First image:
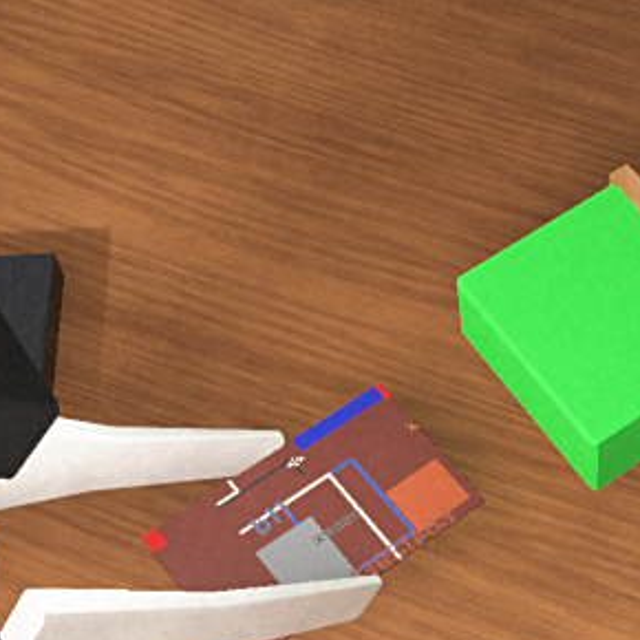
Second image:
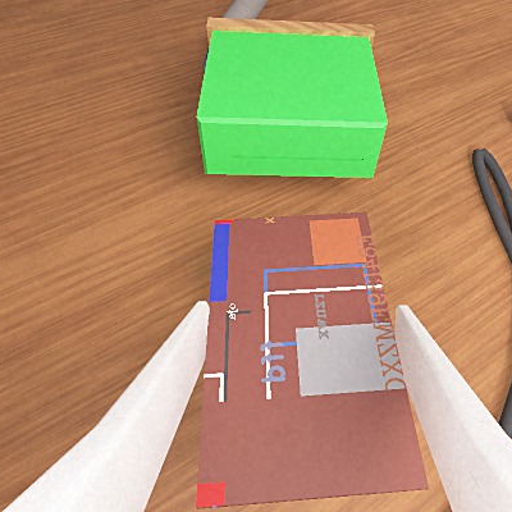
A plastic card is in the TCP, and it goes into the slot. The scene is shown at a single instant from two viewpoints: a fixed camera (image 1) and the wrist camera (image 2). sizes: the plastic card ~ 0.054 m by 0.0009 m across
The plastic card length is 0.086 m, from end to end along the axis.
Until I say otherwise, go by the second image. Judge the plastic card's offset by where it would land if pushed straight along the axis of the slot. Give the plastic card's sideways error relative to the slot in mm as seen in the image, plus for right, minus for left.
-2.9 mm
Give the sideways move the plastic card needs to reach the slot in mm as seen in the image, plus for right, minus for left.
+2.9 mm
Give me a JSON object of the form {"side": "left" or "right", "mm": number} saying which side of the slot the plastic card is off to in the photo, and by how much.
{"side": "left", "mm": 2.9}
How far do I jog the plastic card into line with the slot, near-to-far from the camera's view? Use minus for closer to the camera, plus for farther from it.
+5.0 mm
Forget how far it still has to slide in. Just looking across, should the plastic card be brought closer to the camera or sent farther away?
farther away
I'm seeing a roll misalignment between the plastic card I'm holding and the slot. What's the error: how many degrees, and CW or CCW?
3° CCW
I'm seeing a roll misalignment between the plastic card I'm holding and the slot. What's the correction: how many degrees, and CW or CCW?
3° CW
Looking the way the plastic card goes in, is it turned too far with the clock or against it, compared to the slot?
Against it
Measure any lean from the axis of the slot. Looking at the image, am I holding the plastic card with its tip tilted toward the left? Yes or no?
Yes
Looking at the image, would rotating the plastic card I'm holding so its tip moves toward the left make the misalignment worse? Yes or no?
Yes
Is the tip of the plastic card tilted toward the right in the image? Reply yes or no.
no
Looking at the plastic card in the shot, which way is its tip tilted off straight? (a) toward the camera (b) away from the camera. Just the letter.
b
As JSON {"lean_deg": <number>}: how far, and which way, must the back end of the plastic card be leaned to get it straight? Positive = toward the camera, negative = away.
{"lean_deg": -2}
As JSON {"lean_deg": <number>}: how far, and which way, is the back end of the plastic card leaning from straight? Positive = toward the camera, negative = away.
{"lean_deg": 2}
